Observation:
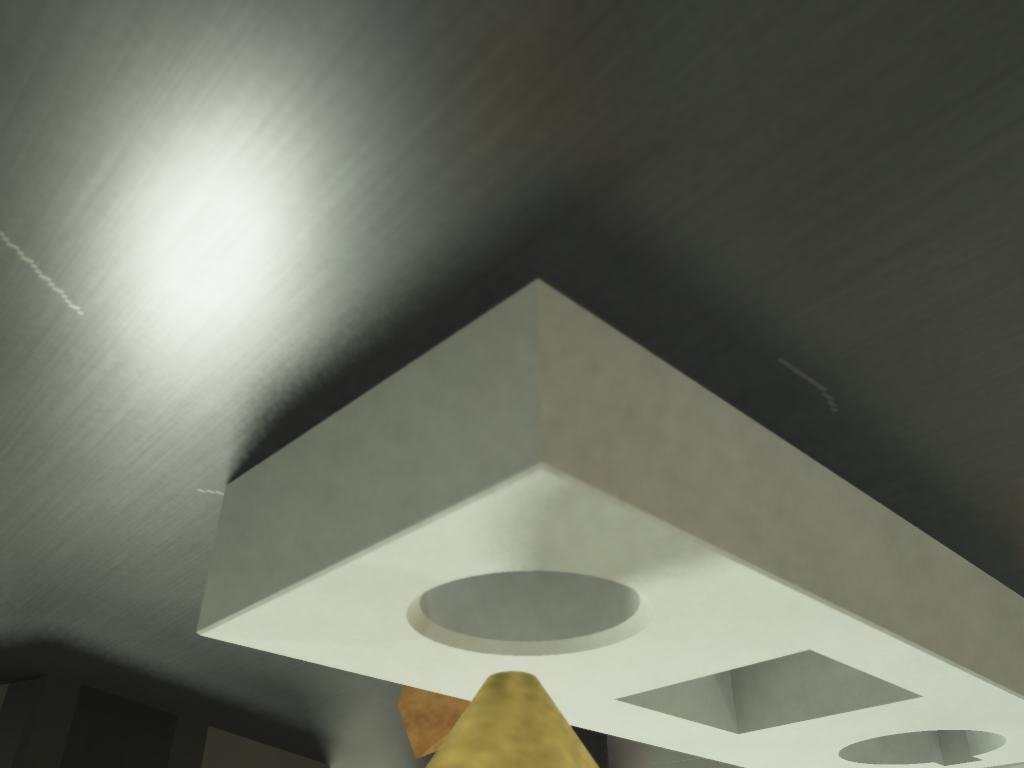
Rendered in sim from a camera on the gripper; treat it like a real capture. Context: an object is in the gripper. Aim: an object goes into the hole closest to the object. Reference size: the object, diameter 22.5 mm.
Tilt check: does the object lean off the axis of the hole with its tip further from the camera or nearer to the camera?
further
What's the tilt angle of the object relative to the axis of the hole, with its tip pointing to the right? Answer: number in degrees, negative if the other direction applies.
0
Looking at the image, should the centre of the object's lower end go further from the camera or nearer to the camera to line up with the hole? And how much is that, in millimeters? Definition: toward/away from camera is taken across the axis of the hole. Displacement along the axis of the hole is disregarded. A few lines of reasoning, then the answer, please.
Tip at (512, 680), hole at (529, 618)
Gap along the axis ≈ 6.3 mm
Pushed straight in, it lands at (512, 617)
Its miss has a component of 0.8 px nearer to the camera
Scale that way ≈ 3.35 px/mm
Offset = 0.8 / 3.35 = 0.2 mm
Answer: further, 0.2 mm
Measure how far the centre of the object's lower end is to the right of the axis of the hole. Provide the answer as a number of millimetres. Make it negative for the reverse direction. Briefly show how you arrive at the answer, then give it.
Tip at (512, 680), hole at (529, 618)
Gap along the axis ≈ 6.3 mm
Pushed straight in, it lands at (512, 617)
Its miss has a component of 17.9 px to the left
Scale that way ≈ 9.79 px/mm
Offset = 17.9 / 9.79 = 1.8 mm
Answer: -1.8
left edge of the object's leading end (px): (486, 680)
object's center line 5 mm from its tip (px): (512, 732)
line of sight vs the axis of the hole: 71°
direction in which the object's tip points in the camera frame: [-0.01, -0.79, 0.61]
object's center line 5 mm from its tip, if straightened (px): (512, 733)
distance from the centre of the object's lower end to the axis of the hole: 1.8 mm
